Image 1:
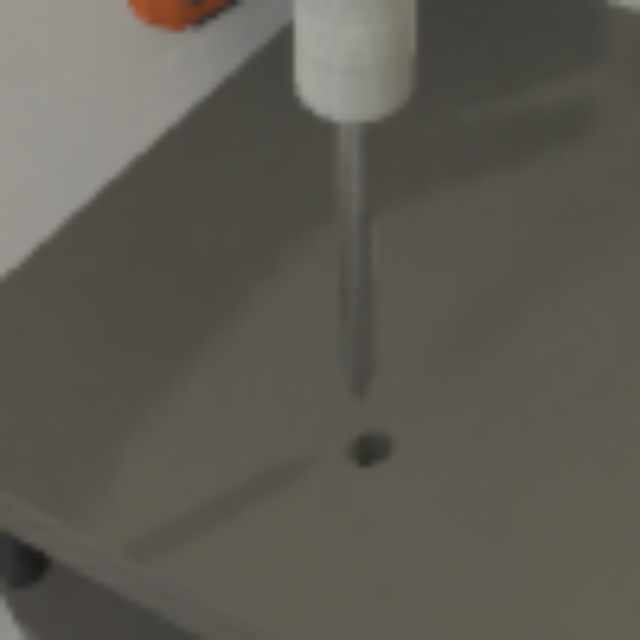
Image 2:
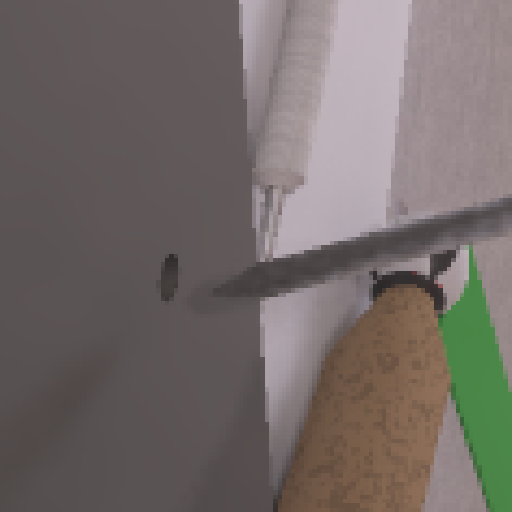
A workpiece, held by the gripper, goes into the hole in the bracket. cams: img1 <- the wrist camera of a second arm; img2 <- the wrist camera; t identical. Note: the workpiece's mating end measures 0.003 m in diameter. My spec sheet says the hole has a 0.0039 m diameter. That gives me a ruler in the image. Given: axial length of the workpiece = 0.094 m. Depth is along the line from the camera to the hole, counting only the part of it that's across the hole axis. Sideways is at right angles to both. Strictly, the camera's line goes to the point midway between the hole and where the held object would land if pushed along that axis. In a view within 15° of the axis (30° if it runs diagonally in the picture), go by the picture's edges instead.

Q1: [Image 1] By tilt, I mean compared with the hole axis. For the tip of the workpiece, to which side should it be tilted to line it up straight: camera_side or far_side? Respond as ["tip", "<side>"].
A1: ["tip", "camera_side"]
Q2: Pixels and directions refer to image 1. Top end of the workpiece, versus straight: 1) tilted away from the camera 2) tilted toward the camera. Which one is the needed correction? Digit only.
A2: 1
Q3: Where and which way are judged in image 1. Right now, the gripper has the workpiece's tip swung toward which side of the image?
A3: Left
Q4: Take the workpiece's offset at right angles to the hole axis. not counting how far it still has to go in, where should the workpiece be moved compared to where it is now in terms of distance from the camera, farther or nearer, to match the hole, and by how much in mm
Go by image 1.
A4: nearer, 1 mm
